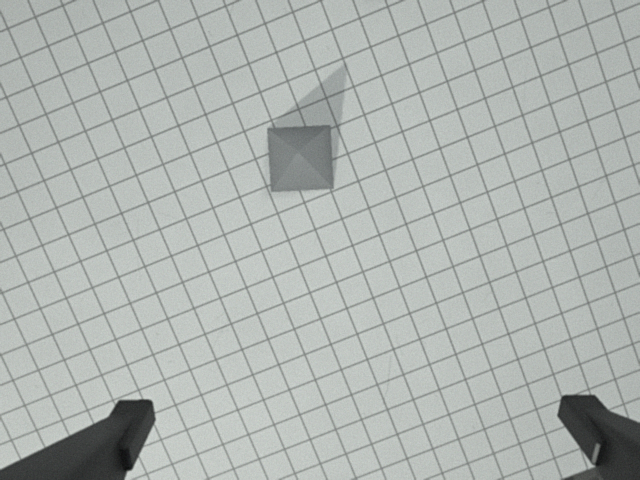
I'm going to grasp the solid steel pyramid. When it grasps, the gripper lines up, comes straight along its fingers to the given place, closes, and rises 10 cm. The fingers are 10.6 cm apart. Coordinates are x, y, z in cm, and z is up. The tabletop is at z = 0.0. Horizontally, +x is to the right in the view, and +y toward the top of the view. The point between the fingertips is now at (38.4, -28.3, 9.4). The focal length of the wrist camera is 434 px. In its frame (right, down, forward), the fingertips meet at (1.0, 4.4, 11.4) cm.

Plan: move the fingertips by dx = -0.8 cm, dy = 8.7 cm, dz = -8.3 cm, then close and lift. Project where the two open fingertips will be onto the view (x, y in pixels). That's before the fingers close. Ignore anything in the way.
(201, 127) and (444, 125)

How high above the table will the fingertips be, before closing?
1.1 cm

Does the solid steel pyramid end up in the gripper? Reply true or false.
false

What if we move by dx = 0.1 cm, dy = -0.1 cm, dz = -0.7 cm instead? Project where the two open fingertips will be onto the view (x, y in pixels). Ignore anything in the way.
(167, 401) and (546, 396)

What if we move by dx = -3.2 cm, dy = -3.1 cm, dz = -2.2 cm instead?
(82, 472) and (415, 468)

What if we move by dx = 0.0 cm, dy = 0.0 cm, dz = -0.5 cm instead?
(161, 401) and (548, 397)

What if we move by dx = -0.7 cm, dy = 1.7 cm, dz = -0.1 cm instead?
(127, 347) and (533, 343)

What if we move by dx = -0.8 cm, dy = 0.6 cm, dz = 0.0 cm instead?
(122, 386) and (527, 382)

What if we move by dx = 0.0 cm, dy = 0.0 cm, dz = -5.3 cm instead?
(206, 344) and (482, 341)
